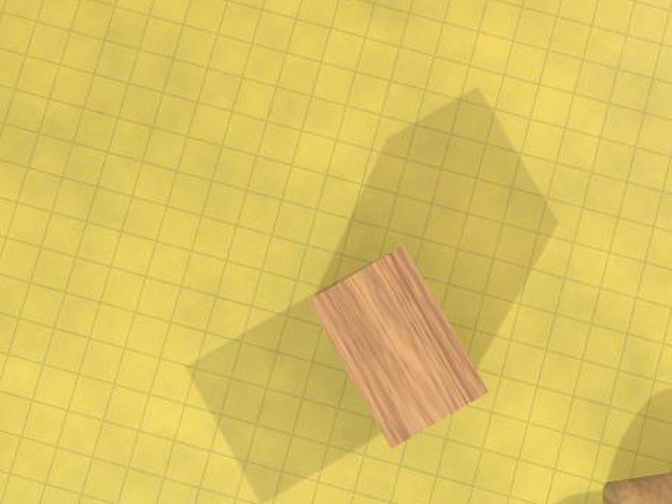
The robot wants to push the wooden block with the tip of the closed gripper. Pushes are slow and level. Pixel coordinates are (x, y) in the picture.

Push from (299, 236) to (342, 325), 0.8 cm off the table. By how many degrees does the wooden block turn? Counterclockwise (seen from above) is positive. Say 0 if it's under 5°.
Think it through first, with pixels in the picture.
In the picture, it goes mostly down.
The center of mass is at (395, 341).
The push's line passes left of the center of mass.
Pushing down, left of the center of mass, turns it counterclockwise.
Answer: 11
